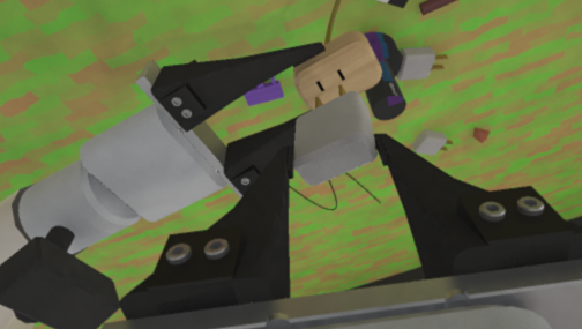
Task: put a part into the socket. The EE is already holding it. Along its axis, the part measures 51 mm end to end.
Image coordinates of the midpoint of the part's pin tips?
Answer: x=331, y=95
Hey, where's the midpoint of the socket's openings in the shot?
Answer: x=330, y=80
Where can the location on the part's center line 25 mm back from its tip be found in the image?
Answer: x=332, y=125
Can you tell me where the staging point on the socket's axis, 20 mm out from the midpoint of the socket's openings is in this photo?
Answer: x=335, y=98
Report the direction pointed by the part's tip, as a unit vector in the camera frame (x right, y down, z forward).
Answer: [-0.01, -0.63, 0.78]
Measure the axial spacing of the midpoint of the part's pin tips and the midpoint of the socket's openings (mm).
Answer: 25
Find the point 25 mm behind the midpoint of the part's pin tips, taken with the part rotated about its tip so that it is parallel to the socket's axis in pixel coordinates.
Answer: x=337, y=122
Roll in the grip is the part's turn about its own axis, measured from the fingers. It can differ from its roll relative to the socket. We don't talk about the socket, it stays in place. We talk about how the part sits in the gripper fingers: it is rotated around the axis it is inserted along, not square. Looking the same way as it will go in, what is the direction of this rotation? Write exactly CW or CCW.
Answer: CCW
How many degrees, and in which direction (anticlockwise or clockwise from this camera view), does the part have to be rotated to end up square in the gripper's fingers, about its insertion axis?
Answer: 23°, clockwise
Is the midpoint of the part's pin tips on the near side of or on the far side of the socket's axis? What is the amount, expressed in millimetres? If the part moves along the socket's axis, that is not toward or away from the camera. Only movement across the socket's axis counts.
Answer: 5 mm to the near side
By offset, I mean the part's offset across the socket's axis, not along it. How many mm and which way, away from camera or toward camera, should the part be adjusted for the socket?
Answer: 5 mm away from the camera.
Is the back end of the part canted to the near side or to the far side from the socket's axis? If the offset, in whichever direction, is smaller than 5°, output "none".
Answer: none
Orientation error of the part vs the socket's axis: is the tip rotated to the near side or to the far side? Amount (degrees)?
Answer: 1° to the near side
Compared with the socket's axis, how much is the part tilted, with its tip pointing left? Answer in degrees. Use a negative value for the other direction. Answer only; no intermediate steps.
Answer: -5
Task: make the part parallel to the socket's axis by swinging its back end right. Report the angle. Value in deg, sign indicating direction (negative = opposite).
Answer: 5
